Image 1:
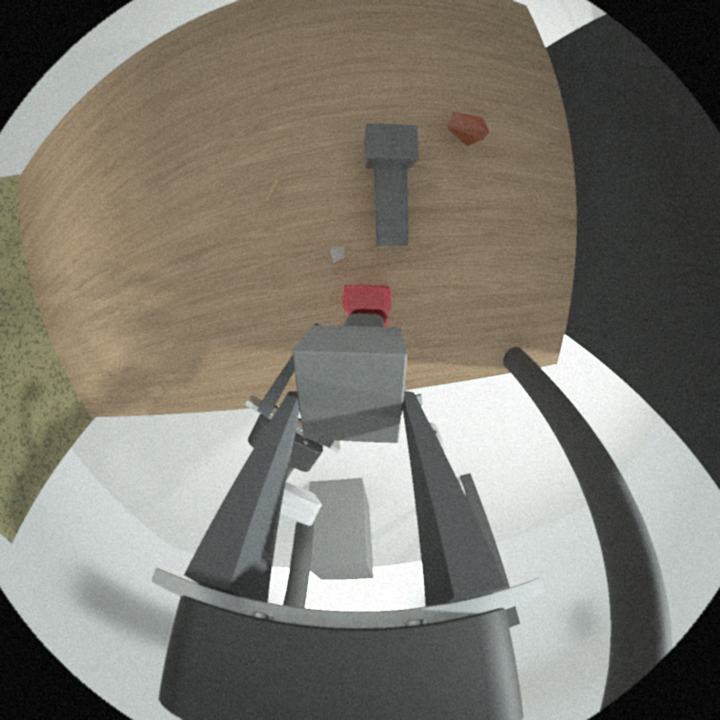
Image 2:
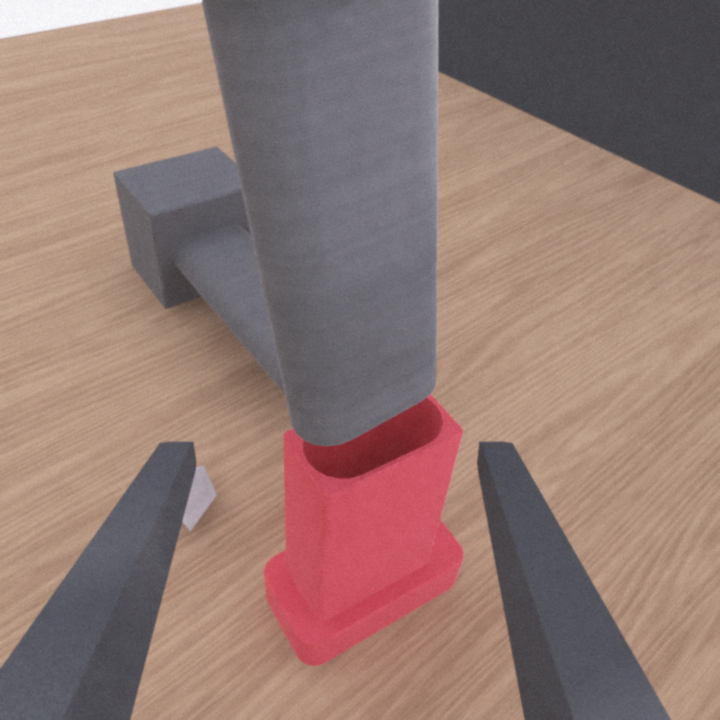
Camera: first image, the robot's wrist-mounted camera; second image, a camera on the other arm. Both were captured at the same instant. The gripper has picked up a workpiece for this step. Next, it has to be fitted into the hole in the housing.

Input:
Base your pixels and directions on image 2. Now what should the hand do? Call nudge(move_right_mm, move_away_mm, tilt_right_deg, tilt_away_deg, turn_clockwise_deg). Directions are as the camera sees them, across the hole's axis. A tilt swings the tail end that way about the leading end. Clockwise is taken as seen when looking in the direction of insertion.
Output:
nudge(3.5, 2.9, 8, -1, 2)
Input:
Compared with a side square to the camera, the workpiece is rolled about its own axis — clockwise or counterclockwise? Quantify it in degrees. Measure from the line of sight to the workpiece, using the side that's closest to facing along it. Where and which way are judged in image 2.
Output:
Counterclockwise, 30°
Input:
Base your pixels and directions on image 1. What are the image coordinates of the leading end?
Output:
[364, 323]
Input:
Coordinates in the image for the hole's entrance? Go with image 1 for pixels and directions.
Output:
[368, 317]
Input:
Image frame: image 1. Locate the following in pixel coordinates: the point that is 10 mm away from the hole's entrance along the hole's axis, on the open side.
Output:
[368, 321]
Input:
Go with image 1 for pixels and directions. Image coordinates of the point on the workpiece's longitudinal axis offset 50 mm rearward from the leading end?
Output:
[361, 339]
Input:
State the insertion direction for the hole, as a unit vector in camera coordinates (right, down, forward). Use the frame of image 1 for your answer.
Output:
[-0.03, -0.49, 0.87]
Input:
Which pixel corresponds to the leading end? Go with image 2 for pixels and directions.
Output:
[364, 396]
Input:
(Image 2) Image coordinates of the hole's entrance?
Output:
[374, 431]
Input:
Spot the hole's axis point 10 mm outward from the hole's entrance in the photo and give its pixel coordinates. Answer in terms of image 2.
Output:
[377, 406]
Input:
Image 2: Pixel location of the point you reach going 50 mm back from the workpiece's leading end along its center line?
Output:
[347, 221]
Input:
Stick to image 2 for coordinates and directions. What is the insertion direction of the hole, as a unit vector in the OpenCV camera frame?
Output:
[-0.07, 0.72, 0.69]
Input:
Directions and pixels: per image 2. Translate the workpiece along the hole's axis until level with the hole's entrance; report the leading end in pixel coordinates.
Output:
[360, 438]
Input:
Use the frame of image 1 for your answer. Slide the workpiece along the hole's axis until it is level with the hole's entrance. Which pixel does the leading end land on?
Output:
[363, 317]
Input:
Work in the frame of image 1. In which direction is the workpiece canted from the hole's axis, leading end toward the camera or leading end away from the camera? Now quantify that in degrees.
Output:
Away, 6°
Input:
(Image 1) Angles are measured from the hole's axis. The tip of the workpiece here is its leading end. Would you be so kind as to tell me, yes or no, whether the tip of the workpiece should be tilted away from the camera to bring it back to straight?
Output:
No
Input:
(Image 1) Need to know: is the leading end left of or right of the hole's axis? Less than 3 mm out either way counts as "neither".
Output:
Left
